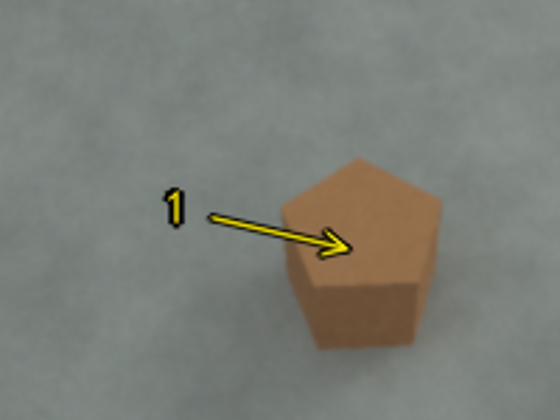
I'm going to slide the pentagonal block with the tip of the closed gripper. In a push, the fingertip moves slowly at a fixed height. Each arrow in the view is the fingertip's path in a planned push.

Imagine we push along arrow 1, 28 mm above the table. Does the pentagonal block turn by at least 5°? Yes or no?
No
